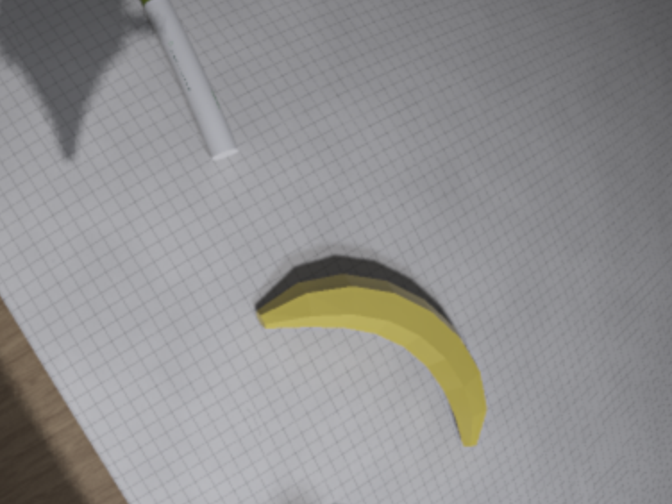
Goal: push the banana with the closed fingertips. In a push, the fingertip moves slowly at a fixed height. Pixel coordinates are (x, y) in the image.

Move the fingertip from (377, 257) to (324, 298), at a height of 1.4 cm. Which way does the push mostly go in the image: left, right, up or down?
left

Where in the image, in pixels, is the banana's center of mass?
(406, 338)

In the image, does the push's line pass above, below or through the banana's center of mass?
Above it

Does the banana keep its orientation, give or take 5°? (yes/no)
no
